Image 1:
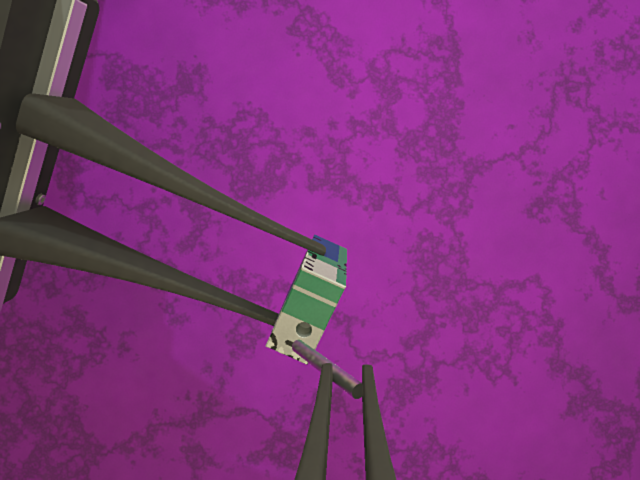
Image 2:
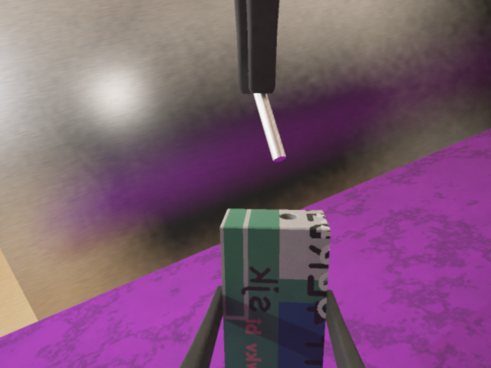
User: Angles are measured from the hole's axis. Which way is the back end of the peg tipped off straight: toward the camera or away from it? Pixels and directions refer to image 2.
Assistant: The back end is tipped away from the camera.

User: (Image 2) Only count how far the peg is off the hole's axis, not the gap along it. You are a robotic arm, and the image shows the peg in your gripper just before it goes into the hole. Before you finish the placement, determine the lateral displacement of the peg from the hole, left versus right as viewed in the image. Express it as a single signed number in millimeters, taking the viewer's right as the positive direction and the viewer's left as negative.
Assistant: -3.1 mm

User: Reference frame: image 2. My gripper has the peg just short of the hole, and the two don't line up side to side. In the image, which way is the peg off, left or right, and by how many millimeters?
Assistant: Left, 3.1 mm

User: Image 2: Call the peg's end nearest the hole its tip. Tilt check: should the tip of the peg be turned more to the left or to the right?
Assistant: left

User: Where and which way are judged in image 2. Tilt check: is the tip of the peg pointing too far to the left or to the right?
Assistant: right

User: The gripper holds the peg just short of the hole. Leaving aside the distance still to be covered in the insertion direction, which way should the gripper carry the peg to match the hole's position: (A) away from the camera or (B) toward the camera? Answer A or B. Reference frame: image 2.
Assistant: A

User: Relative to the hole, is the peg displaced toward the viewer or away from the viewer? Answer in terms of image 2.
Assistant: Toward the viewer
